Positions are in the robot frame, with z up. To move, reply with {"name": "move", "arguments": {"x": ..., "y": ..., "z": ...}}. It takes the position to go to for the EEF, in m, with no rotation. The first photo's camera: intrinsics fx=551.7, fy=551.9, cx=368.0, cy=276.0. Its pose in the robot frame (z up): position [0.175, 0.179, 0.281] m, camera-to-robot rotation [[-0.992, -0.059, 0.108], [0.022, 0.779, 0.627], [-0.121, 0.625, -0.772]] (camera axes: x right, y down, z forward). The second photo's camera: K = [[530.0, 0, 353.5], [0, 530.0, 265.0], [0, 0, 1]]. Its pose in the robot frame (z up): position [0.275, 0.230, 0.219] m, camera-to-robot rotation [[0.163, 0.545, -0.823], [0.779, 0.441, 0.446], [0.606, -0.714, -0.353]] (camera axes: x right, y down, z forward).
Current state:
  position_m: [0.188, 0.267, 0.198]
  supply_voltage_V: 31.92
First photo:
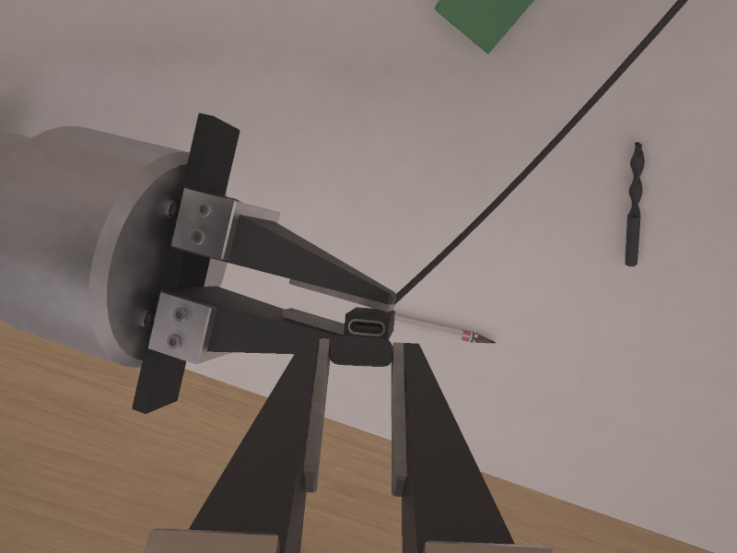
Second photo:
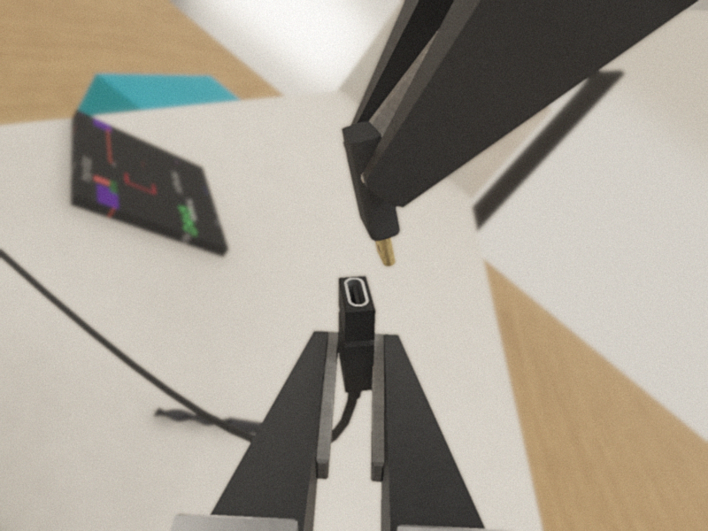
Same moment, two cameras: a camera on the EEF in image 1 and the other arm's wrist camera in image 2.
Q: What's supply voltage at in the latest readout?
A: 31.92 V
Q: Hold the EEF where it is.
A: {"name": "move", "arguments": {"x": 0.188, "y": 0.267, "z": 0.198}}
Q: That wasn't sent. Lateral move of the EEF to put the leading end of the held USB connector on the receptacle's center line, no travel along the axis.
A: {"name": "move", "arguments": {"x": 0.188, "y": 0.262, "z": 0.194}}
